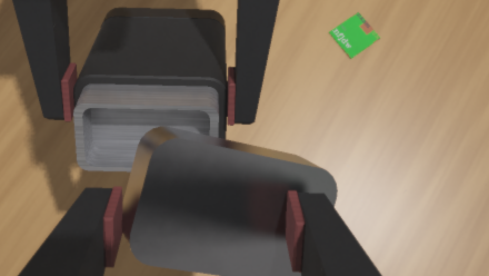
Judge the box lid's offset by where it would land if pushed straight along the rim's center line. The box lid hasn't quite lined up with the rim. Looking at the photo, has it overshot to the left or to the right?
It has overshot to the right.

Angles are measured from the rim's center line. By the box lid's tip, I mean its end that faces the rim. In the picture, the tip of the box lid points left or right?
left

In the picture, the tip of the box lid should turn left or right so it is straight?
right

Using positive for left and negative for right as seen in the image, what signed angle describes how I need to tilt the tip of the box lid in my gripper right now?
-16°

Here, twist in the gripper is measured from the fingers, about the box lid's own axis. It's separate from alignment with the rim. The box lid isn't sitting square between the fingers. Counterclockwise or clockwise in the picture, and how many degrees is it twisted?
Clockwise, 14°

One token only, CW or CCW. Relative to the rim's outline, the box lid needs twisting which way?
CCW

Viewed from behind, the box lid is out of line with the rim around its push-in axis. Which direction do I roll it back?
Counterclockwise

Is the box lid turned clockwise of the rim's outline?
Yes.

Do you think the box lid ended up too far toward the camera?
Yes

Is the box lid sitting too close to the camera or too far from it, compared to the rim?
Too close

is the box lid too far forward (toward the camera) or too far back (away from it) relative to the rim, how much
too far forward, 2.2 mm

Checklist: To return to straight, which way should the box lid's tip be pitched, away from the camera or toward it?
The tip should be pitched 21° toward the camera.

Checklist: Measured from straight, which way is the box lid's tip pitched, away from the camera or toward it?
The tip is pitched 21° away from the camera.

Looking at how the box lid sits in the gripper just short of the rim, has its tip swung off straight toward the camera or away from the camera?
Its tip has swung 21° away from the camera.
